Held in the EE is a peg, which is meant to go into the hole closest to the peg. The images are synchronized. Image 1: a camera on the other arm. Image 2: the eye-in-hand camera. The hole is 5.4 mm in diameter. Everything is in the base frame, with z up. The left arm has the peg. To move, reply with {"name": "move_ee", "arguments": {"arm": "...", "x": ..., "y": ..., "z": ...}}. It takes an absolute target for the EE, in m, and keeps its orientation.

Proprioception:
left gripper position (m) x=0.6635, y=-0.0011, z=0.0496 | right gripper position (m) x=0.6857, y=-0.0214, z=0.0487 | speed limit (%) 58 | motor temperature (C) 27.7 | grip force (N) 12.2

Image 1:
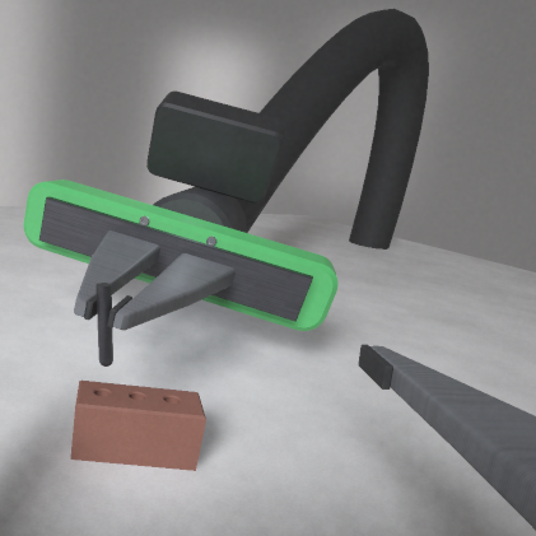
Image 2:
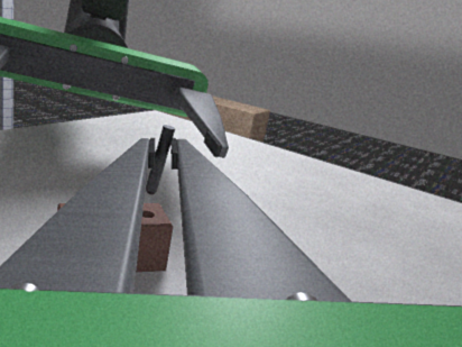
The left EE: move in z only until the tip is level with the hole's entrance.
{"name": "move_ee", "arguments": {"arm": "left", "x": 0.6635, "y": -0.0011, "z": 0.0402}}
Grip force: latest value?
12.2 N
